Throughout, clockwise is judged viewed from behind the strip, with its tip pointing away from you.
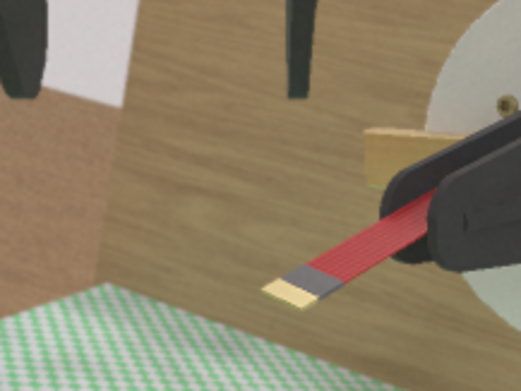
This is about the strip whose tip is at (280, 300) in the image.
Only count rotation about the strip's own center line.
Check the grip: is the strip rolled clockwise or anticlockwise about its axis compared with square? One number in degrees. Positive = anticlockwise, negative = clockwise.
11.8
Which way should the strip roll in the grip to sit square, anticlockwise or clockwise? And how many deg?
11.8 degrees clockwise
